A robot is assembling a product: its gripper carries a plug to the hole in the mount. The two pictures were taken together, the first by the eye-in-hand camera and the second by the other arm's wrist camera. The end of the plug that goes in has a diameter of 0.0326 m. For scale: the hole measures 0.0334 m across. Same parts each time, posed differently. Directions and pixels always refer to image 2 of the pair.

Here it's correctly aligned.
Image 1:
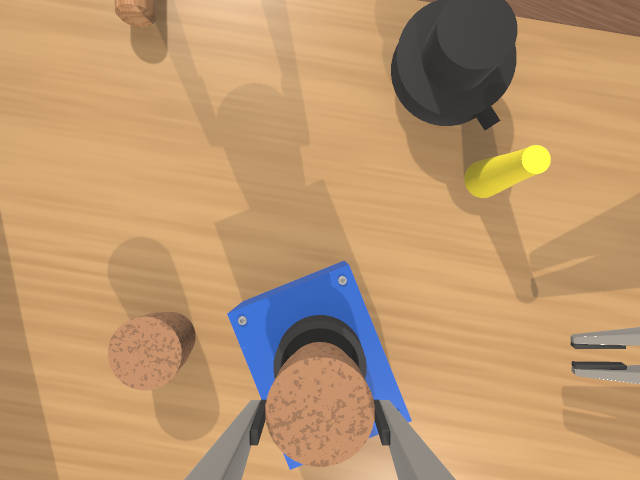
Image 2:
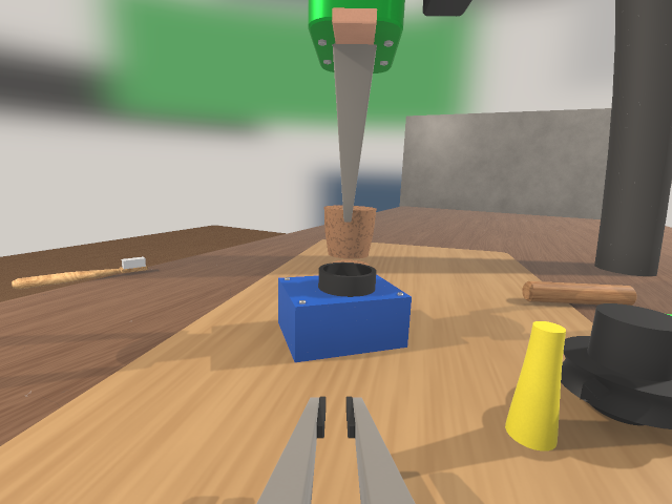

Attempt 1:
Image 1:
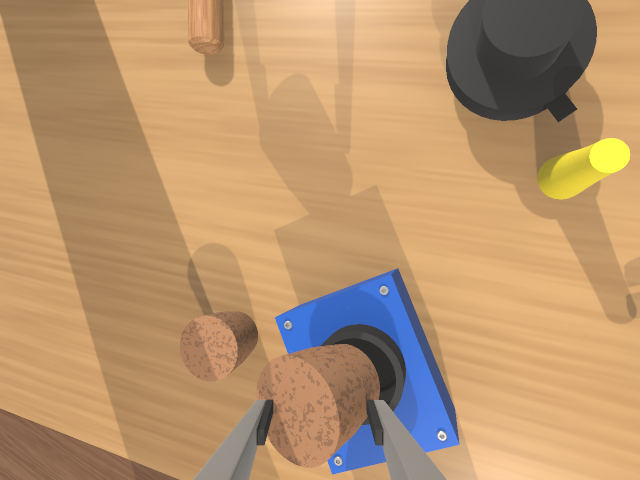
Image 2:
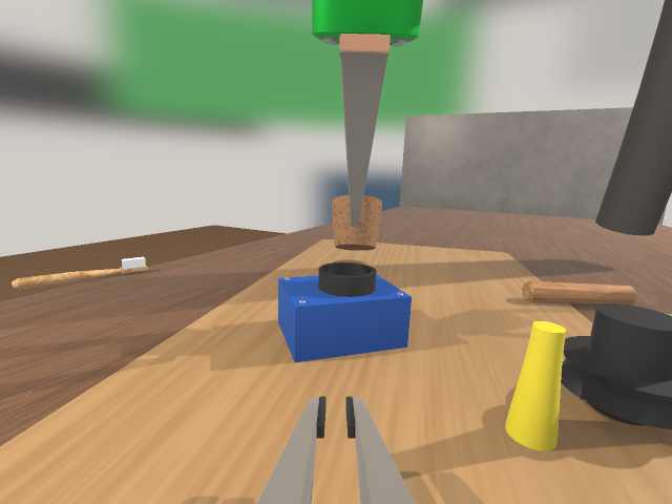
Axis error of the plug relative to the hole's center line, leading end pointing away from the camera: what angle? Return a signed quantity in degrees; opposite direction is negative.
-20
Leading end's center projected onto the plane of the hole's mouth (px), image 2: (354, 269)
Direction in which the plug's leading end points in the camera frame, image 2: [-0.04, 0.99, -0.14]
